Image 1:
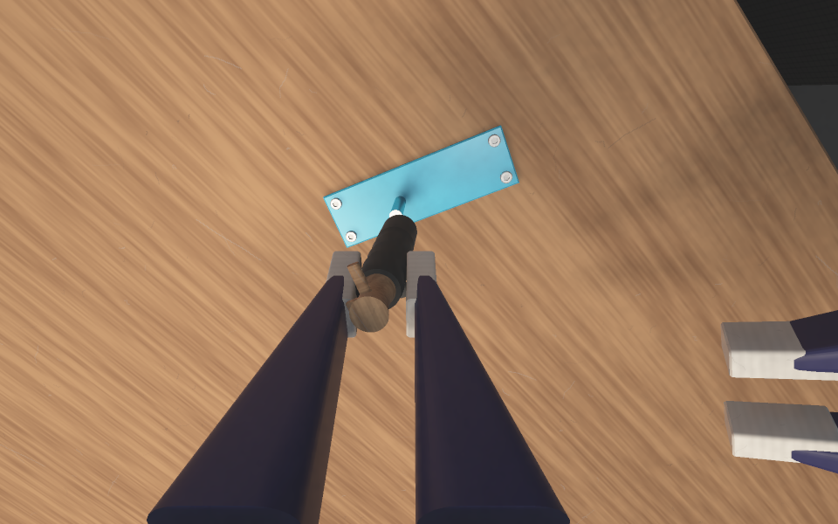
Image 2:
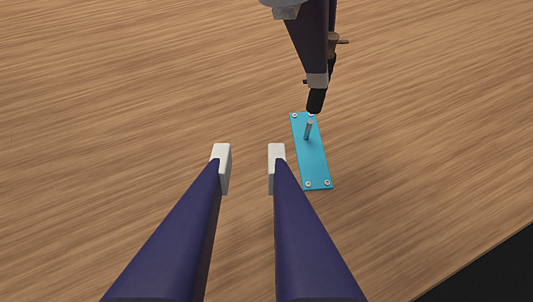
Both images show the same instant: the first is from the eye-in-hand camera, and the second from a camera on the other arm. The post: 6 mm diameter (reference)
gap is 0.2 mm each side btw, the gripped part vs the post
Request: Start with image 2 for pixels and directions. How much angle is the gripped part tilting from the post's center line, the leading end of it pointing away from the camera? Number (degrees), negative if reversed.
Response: -2

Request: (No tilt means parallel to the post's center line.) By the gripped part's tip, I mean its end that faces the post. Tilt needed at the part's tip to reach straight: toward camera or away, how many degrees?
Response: Away, 2°

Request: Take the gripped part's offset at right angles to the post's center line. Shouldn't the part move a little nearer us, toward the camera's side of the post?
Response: No
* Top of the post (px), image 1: (395, 216)
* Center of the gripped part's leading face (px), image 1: (399, 231)
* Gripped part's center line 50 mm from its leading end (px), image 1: (382, 279)
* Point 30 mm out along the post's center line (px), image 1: (389, 235)
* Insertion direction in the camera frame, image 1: [0.05, -0.36, 0.93]
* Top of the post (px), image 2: (310, 121)
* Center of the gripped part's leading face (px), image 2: (313, 108)
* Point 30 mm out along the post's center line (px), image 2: (315, 100)
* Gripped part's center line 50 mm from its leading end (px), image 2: (325, 63)
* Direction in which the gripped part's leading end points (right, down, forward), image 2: [-0.03, 0.56, 0.83]
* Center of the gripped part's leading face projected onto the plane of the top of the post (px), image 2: (309, 124)
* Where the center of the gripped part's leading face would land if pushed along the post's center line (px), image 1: (403, 216)
